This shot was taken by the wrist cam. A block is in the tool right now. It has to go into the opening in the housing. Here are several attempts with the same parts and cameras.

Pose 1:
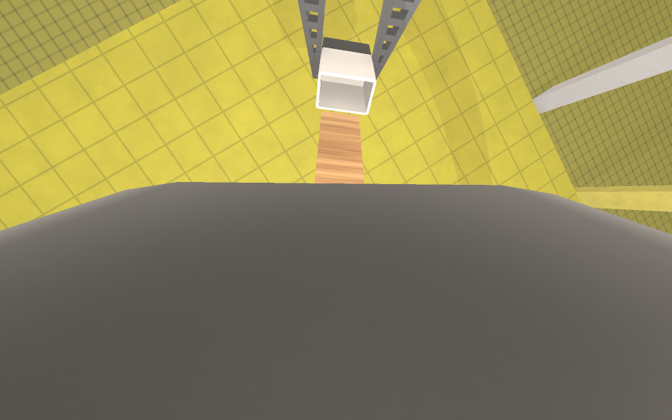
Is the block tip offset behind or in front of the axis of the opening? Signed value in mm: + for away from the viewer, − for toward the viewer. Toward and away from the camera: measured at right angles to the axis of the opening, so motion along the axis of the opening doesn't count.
12
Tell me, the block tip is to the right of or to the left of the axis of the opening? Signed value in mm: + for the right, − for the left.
-4
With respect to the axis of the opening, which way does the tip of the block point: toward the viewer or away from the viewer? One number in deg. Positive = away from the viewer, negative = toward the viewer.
0
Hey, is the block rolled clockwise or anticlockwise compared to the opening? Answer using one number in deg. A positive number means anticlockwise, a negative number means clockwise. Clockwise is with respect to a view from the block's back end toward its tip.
0
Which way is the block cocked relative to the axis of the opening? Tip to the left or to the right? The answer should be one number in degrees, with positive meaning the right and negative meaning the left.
0
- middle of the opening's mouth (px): [344, 94]
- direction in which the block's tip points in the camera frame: [0.01, -0.77, 0.63]

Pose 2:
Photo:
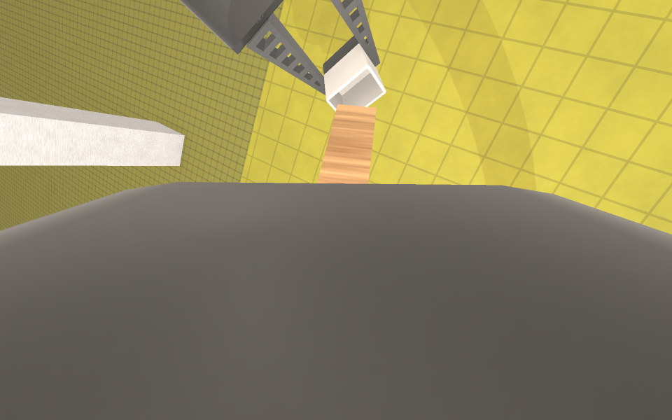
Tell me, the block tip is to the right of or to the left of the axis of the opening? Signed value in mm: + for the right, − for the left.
-3
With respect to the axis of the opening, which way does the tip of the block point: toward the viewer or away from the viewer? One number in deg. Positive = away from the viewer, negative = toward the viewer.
-1
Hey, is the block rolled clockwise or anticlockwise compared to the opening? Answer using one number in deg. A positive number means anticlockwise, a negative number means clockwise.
-39
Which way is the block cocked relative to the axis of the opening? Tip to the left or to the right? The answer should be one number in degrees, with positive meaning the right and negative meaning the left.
14
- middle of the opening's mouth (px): [356, 96]
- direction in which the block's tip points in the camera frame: [0.15, -0.81, 0.56]

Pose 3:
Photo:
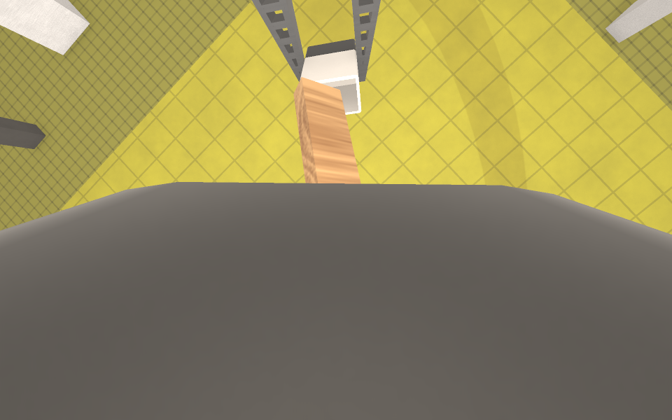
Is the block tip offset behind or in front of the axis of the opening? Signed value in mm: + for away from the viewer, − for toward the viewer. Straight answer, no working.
-7
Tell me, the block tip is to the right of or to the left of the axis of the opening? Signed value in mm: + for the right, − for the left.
-8
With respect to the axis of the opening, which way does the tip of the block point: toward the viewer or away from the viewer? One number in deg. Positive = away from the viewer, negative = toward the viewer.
-17
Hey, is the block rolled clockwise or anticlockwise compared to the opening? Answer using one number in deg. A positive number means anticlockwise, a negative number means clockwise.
-37
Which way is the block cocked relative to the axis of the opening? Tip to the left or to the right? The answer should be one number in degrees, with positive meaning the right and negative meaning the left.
-12
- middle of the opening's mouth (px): [331, 99]
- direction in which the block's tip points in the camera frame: [-0.16, -0.92, 0.35]

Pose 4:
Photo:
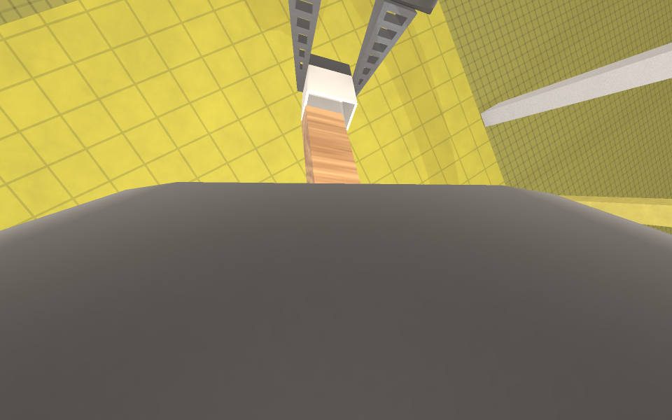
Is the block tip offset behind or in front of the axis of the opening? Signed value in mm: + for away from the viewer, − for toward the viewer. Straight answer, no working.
-7
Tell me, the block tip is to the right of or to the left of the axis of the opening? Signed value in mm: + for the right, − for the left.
-5
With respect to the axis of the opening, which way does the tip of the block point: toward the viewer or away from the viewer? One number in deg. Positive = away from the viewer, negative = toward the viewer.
-1
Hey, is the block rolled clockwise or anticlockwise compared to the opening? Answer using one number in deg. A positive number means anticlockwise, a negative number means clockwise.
-3
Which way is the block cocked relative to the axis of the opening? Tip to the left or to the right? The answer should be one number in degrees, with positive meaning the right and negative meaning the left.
-5
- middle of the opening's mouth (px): [328, 112]
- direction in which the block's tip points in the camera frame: [-0.13, -0.79, 0.59]
